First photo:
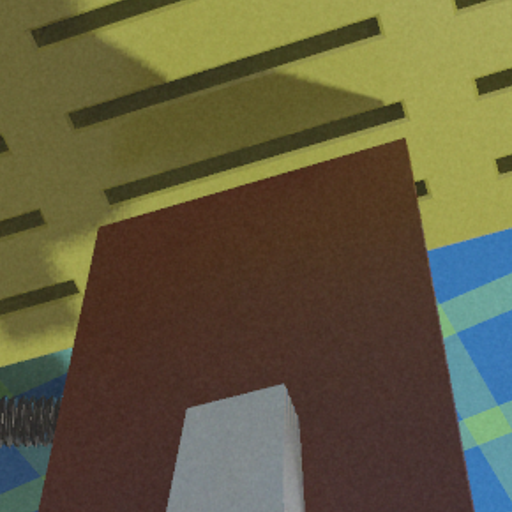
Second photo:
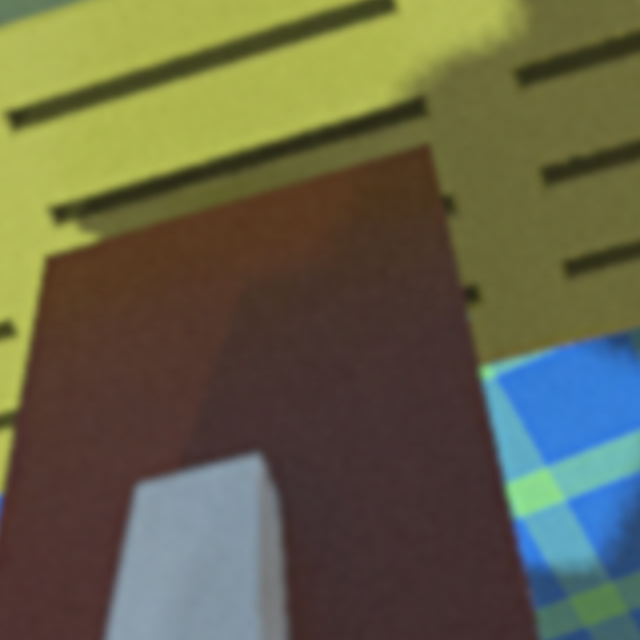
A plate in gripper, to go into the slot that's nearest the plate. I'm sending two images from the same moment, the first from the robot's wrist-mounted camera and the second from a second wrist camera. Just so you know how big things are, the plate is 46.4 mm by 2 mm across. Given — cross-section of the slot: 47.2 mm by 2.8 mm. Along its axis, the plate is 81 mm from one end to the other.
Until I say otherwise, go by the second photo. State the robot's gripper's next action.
It's lined up and straight, so guide it straight in.
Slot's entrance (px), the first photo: (250, 156)
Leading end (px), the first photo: (249, 188)
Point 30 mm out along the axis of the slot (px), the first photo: (248, 263)
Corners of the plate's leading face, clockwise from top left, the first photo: (98, 226), (405, 136), (408, 149), (103, 237)
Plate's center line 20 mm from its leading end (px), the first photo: (247, 263)
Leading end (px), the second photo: (234, 206)
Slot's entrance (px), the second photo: (234, 165)
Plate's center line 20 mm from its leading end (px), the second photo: (234, 299)
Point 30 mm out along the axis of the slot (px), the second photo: (234, 297)
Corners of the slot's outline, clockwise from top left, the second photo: (48, 209), (422, 97), (428, 117), (56, 228)
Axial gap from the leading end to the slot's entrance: 10.1 mm
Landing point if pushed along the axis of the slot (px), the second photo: (234, 166)
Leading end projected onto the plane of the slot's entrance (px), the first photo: (250, 155)
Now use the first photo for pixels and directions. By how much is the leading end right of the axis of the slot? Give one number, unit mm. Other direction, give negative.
0.0
